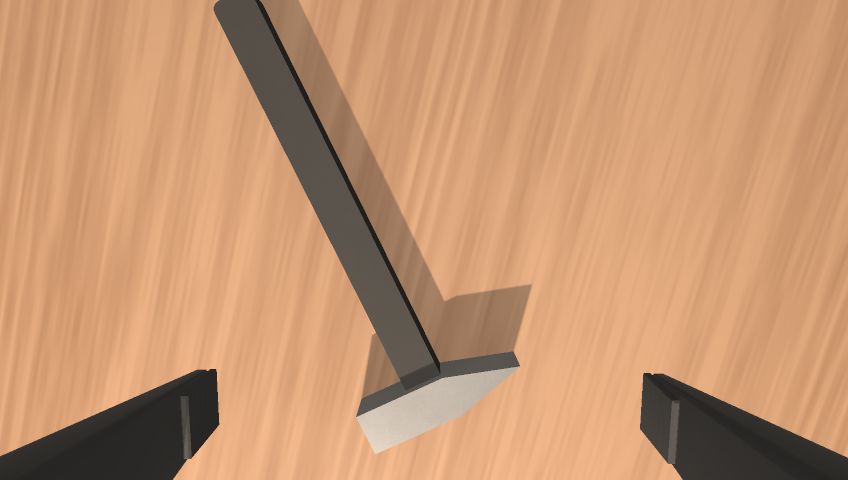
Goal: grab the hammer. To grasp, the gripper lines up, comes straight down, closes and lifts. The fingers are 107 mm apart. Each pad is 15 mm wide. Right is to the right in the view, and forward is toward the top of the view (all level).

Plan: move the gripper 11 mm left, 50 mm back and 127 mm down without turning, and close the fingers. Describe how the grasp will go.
It's held firmly, and lifts cleanly.
